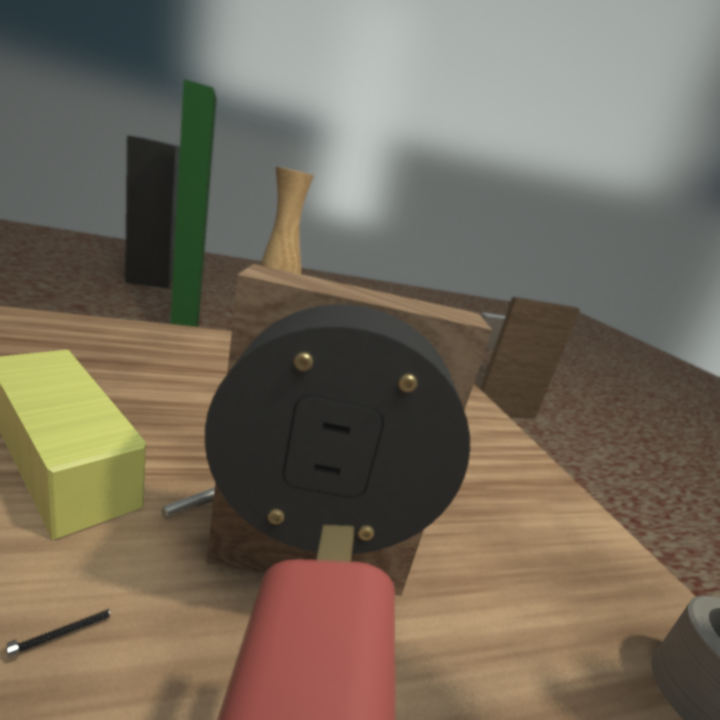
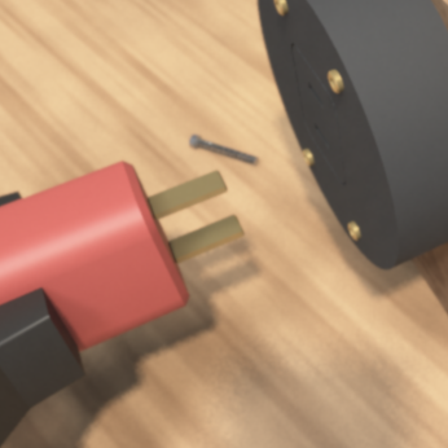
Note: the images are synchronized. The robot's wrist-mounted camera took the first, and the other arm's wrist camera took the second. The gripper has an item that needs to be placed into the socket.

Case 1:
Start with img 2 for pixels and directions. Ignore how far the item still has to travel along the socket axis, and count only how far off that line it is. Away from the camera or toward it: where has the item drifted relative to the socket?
Away from it

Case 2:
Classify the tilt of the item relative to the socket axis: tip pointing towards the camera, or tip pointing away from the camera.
Towards

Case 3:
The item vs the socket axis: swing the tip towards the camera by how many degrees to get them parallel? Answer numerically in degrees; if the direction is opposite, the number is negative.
-2.5

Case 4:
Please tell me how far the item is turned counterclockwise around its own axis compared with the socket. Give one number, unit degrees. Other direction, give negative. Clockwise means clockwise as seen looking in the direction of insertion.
12.0

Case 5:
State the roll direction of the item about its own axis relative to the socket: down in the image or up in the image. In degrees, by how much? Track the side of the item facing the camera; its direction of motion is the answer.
Up, 12.0°

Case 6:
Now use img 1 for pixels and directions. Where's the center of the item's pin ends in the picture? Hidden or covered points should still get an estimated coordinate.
[339, 549]

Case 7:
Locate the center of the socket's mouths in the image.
[331, 449]

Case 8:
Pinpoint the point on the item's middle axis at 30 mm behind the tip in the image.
[318, 703]

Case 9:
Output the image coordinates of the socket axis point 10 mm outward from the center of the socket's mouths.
[328, 473]

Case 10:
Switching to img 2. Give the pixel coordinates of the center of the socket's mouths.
[318, 116]

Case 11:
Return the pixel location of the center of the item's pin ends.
[232, 202]

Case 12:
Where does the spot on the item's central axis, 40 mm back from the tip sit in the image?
[40, 280]

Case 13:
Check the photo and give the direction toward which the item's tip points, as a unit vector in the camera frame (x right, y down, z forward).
[0.89, -0.38, 0.26]

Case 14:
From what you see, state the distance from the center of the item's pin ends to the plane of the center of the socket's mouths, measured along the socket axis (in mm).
23.6 mm

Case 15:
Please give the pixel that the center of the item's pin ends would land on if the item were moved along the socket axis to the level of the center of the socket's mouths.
[333, 160]

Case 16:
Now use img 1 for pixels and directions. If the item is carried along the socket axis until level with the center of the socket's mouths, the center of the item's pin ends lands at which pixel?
[345, 481]
